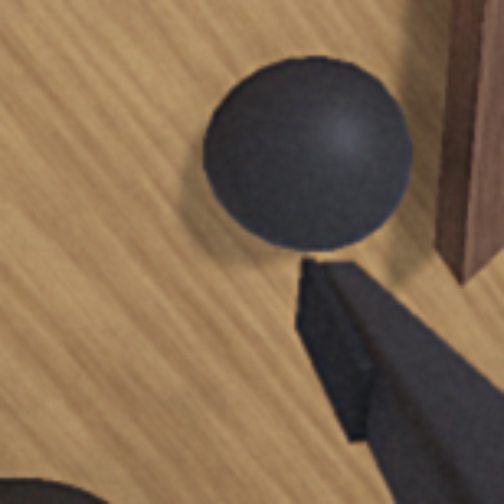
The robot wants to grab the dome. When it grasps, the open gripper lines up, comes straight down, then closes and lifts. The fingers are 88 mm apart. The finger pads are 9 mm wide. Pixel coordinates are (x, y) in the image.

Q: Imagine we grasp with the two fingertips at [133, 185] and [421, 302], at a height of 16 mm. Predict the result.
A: It slips out as the fingers close.
